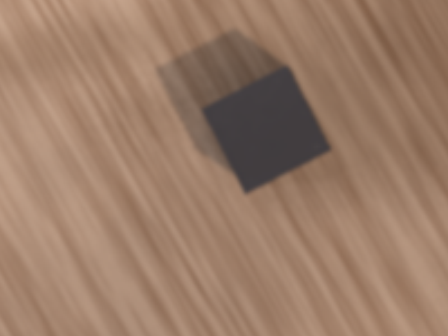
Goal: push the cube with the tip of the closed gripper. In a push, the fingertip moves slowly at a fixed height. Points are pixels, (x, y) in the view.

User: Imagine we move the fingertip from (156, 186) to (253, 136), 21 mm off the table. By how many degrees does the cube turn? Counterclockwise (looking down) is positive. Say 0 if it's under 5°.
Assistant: 0
